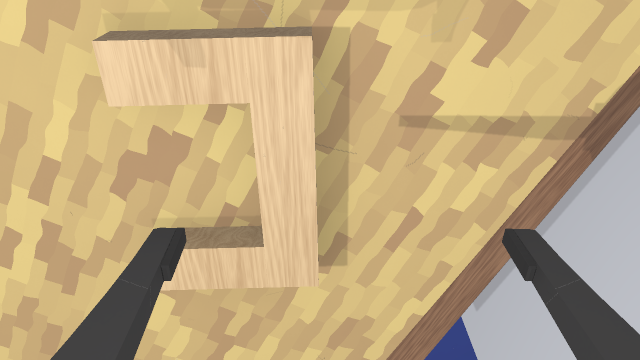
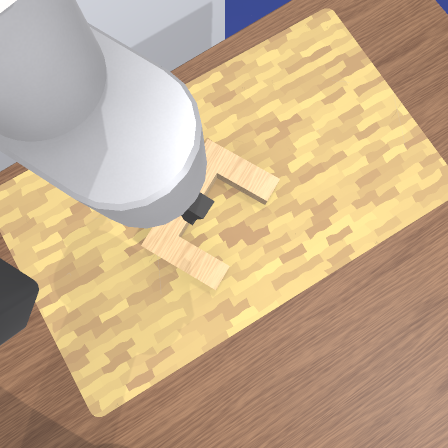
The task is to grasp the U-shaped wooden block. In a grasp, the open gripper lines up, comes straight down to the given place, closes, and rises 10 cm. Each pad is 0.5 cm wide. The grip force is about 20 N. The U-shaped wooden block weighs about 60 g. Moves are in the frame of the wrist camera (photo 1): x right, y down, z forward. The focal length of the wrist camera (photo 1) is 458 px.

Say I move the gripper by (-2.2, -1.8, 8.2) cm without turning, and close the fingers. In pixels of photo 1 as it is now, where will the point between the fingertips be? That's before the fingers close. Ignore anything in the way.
(287, 172)

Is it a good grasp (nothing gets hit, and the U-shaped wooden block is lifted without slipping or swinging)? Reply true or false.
true

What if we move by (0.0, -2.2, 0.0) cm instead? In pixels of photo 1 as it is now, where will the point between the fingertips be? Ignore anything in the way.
(345, 152)

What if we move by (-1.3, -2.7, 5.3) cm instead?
(304, 147)

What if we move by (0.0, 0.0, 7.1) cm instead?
(336, 214)
